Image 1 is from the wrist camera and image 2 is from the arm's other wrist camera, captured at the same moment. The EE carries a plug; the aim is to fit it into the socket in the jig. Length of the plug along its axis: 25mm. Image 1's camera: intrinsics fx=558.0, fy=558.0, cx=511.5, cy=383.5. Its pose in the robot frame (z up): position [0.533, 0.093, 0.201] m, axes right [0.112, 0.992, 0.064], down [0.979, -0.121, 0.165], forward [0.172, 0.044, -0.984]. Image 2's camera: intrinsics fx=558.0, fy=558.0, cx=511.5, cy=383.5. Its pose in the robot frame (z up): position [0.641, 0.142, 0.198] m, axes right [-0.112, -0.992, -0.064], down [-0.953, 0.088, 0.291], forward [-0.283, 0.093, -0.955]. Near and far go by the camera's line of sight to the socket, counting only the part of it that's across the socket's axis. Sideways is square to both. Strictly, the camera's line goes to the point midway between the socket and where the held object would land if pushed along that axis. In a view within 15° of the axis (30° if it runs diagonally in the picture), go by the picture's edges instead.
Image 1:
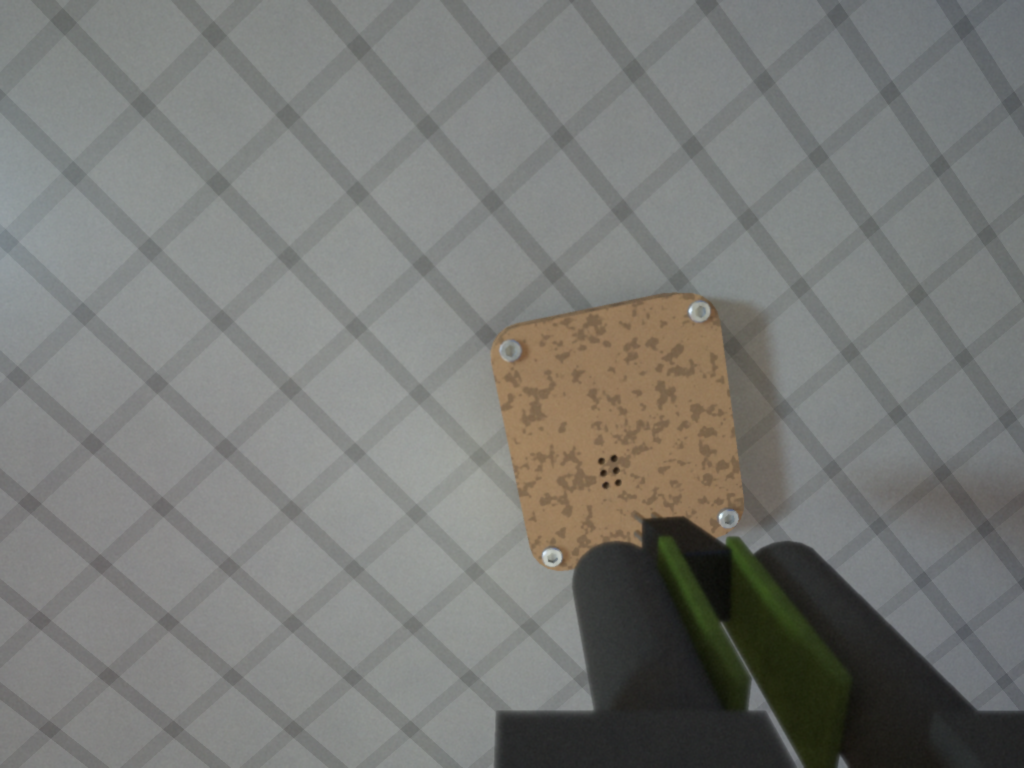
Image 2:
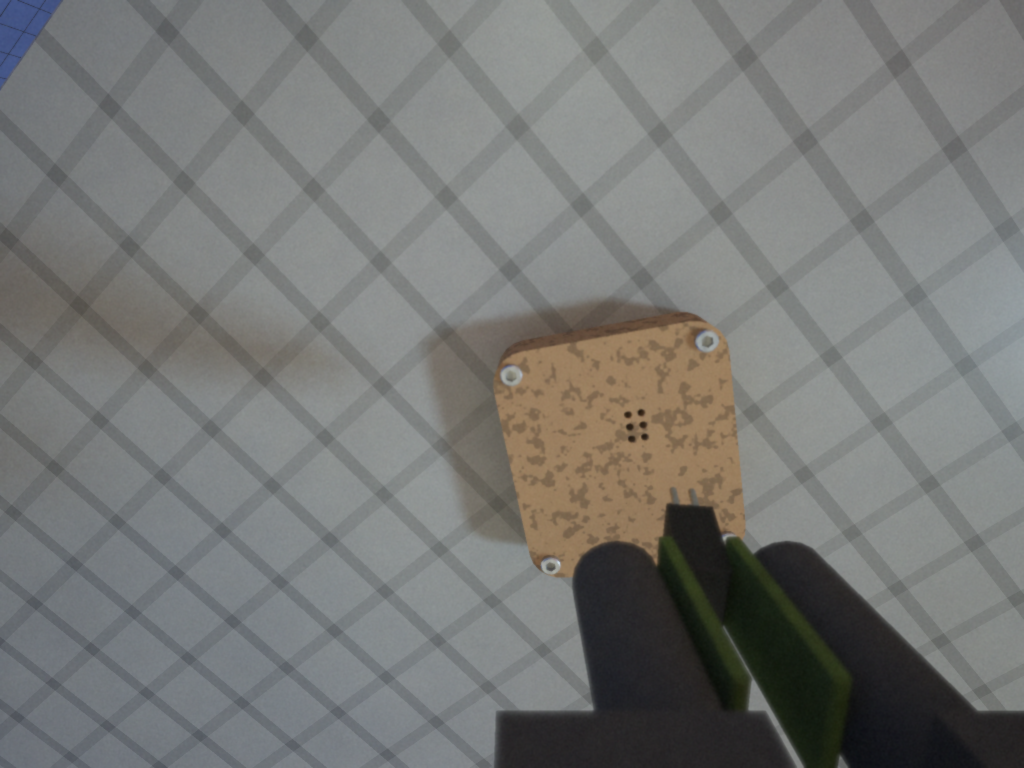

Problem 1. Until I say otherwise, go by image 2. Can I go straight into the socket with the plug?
No. Swing the plug's tail end 7° to the right and 2° nearer to the camera, pivoting on its leading end. Roll it 11° anticlockwise, as seen from its tail end. Shift the plug 2.0 mm to the left and 2.1 mm nearer to the camera. Then guide it straight in.
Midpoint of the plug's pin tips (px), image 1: (645, 532)
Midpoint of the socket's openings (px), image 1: (610, 472)
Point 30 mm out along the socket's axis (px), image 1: (643, 516)
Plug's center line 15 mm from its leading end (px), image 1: (679, 562)
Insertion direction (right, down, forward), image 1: [-0.06, -0.17, 0.98]
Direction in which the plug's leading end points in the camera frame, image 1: [-0.15, -0.08, 0.99]
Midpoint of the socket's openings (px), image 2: (636, 426)
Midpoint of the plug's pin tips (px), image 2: (680, 506)
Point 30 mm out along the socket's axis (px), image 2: (657, 477)
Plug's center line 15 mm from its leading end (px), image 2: (691, 555)
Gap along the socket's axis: 40.4 mm
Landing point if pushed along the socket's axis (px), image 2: (646, 430)
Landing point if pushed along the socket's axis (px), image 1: (600, 468)
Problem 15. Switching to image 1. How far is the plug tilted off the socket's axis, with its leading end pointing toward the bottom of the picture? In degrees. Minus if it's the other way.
+5
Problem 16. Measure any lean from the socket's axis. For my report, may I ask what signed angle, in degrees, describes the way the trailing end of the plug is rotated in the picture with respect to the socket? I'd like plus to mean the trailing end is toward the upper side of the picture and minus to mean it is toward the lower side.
+5°
